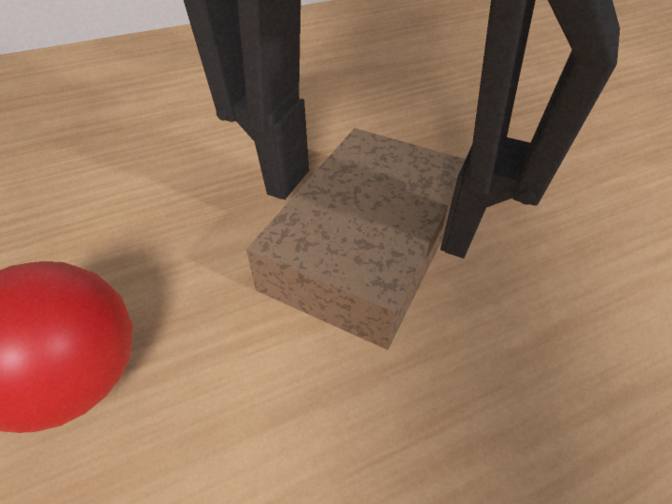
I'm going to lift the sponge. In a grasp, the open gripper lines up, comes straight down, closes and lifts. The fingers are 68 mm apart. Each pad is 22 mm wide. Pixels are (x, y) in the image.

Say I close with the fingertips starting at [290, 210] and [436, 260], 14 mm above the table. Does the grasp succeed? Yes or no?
Yes
